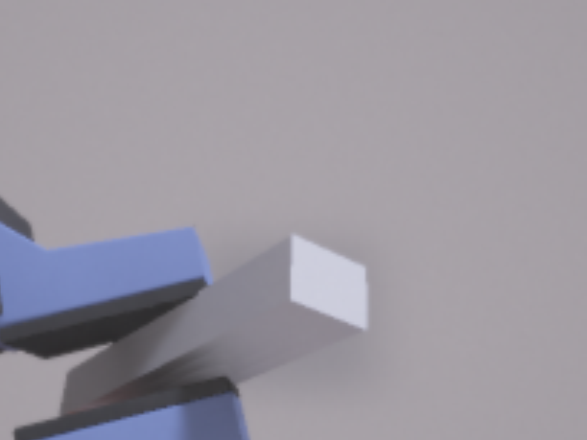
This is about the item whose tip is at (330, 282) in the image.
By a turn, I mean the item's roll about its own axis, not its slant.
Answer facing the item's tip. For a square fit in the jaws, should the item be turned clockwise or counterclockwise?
Counterclockwise
